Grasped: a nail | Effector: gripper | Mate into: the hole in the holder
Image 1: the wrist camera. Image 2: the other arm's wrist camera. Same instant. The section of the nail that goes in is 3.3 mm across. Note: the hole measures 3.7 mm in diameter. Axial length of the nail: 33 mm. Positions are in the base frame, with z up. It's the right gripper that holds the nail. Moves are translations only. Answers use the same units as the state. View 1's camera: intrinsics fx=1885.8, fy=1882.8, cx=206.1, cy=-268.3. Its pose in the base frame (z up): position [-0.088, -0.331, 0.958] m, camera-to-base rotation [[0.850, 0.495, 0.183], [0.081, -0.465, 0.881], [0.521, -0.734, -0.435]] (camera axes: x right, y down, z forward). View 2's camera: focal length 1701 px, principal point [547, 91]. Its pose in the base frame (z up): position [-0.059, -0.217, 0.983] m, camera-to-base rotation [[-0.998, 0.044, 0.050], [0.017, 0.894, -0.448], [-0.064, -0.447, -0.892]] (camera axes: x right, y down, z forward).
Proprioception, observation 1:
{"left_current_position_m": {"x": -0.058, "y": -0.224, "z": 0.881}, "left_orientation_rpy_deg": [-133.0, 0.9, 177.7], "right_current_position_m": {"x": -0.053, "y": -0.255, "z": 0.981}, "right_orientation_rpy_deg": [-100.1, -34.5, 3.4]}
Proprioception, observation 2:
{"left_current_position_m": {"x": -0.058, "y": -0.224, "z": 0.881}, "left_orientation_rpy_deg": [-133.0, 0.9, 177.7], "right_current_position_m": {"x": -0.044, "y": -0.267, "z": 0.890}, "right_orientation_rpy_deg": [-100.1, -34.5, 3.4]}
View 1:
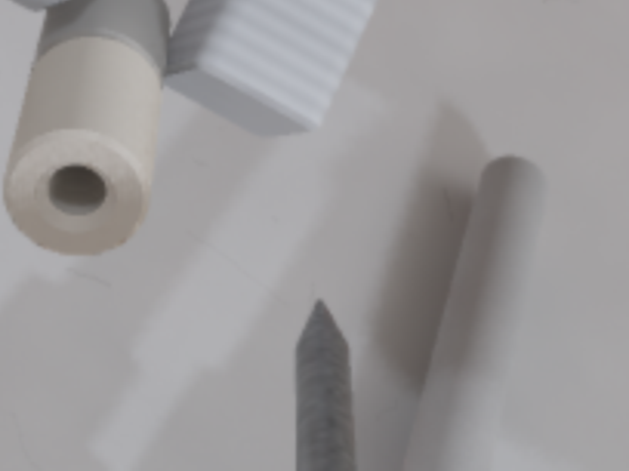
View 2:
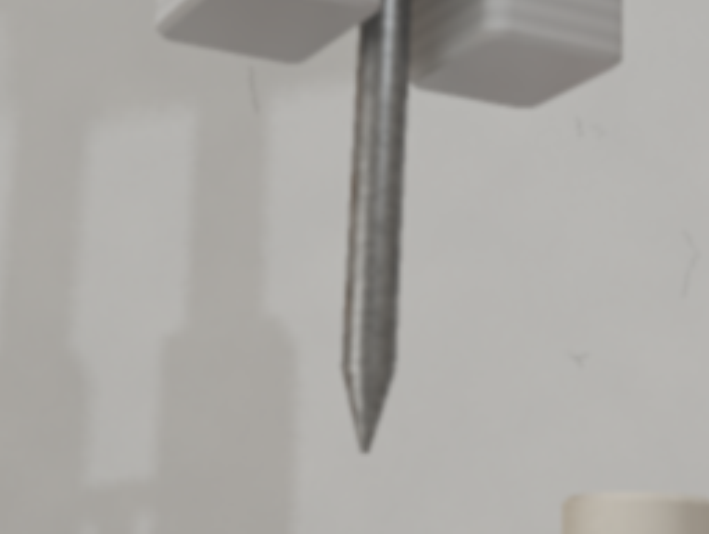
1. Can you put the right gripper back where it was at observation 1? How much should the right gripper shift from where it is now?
{"x": -0.009, "y": 0.012, "z": 0.091}
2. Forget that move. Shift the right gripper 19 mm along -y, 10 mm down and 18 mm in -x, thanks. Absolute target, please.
{"x": -0.062, "y": -0.286, "z": 0.880}
